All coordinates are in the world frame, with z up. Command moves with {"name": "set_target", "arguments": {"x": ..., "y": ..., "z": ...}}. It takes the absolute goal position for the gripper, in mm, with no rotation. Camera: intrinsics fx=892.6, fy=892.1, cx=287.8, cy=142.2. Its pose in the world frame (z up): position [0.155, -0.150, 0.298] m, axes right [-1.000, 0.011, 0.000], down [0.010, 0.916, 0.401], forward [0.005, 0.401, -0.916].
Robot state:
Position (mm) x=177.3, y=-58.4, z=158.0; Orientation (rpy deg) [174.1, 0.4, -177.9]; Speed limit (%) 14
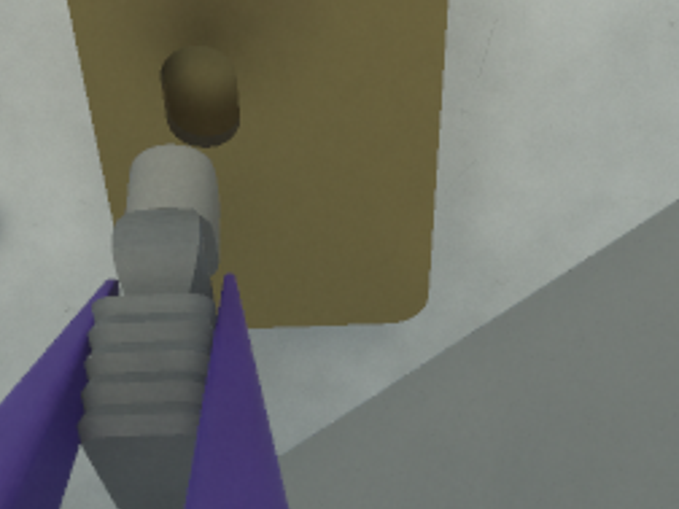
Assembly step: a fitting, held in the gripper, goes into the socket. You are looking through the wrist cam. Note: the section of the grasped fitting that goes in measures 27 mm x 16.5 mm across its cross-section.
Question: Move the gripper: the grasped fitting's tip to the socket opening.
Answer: {"name": "set_target", "arguments": {"x": 174.7, "y": -65.9, "z": 129.5}}

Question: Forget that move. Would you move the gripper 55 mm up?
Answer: {"name": "set_target", "arguments": {"x": 177.3, "y": -58.4, "z": 213.0}}
